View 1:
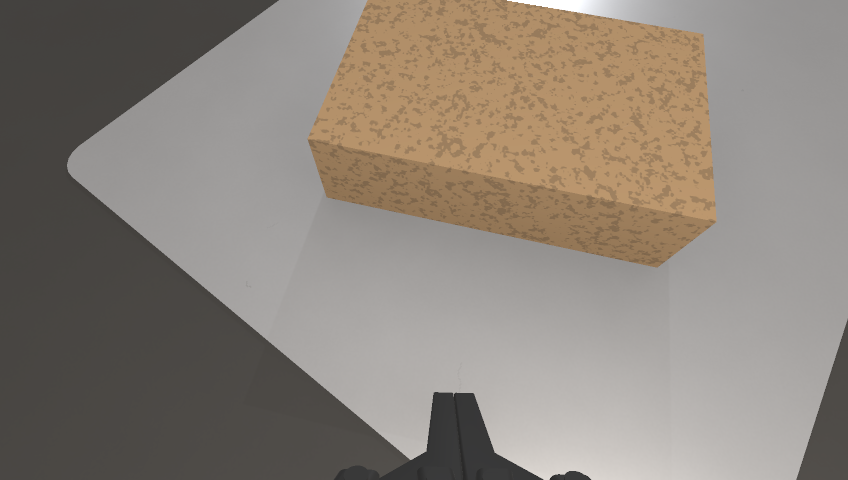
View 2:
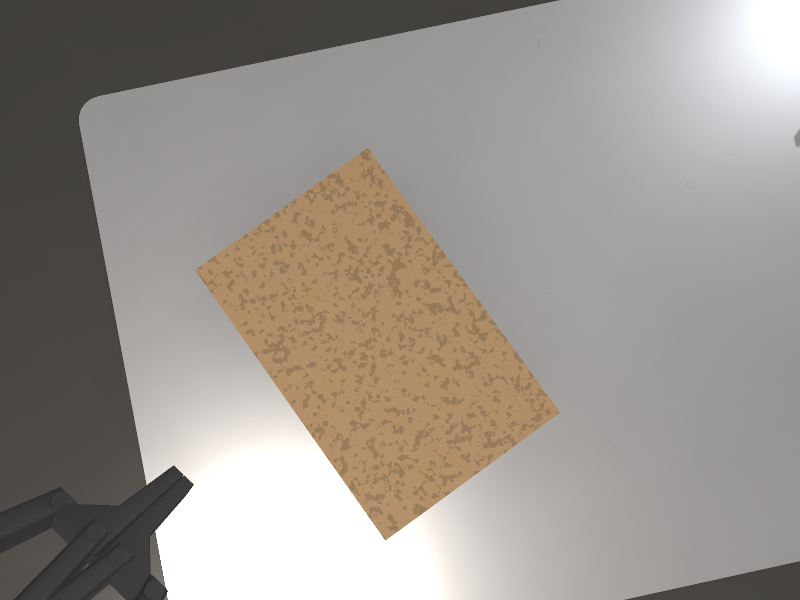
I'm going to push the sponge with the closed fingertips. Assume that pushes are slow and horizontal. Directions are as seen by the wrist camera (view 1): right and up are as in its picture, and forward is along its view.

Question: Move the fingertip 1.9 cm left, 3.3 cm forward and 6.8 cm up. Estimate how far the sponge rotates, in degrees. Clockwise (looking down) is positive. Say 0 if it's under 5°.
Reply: 15
